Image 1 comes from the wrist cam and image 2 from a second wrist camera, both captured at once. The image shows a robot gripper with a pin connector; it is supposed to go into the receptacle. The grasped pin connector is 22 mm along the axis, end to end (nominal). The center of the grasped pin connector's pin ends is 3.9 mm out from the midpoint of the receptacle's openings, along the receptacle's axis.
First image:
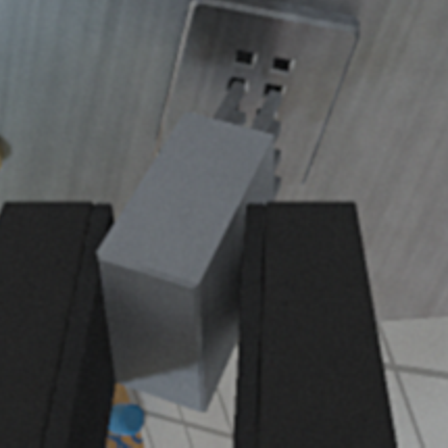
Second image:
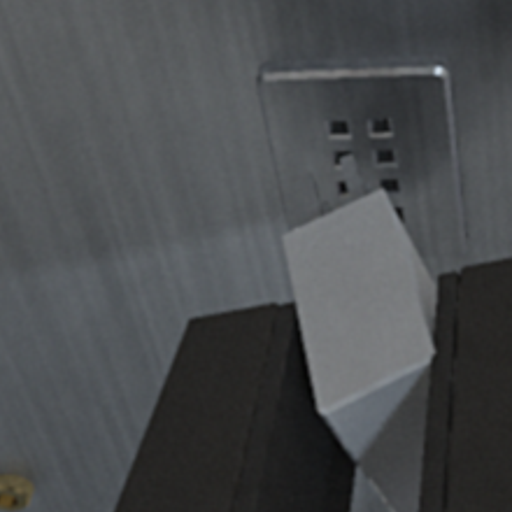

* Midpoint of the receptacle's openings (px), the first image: (251, 101)
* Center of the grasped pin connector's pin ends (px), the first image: (258, 134)
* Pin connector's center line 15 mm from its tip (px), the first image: (190, 264)
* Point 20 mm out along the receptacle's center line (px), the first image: (236, 292)
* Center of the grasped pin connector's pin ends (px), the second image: (350, 210)
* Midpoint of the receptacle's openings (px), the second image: (366, 173)
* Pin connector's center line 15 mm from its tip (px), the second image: (392, 359)
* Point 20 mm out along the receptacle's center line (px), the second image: (335, 385)
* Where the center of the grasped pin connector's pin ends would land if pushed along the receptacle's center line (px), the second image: (355, 174)
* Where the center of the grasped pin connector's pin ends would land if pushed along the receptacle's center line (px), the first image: (260, 102)

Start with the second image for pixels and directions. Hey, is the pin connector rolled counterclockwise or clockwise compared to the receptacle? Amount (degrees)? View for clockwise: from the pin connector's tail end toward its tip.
14 degrees counterclockwise

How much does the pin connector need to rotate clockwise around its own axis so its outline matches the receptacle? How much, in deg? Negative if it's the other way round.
14

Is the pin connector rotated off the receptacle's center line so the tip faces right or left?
Left

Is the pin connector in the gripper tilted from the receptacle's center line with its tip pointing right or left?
Left

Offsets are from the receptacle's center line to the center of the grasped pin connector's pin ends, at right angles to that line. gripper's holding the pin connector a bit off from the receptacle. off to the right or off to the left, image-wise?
to the left

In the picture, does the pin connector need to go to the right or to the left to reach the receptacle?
It needs to go to the right.

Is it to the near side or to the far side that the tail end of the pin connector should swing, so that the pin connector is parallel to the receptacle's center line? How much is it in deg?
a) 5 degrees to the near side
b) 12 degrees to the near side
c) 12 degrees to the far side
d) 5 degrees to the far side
d

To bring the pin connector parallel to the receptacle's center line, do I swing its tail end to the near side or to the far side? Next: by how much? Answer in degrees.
5 degrees to the far side
